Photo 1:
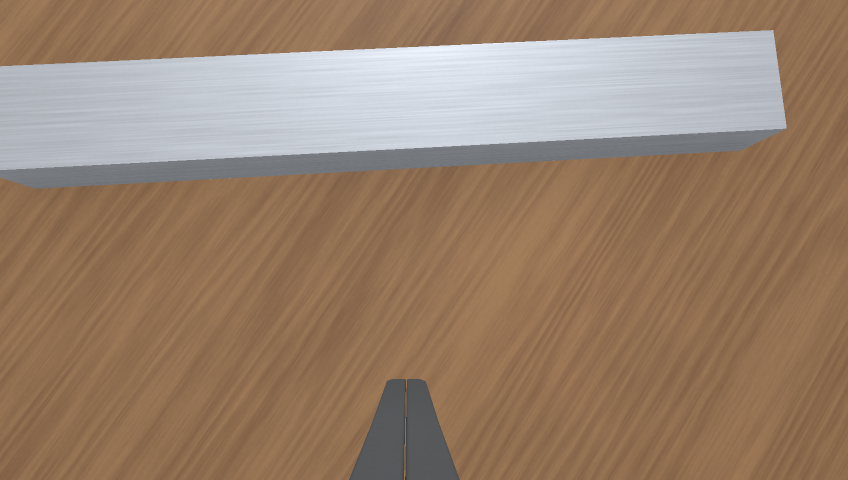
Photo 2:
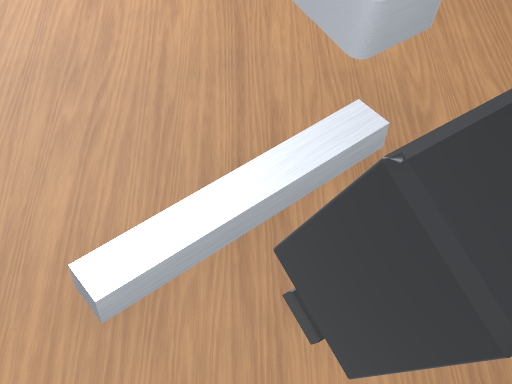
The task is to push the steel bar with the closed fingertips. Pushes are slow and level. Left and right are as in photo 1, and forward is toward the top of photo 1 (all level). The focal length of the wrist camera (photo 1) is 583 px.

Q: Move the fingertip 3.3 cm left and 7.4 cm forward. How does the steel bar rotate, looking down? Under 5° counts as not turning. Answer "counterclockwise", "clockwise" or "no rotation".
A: clockwise

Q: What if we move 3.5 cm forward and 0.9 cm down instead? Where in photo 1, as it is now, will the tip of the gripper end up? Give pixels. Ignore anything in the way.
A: (406, 233)
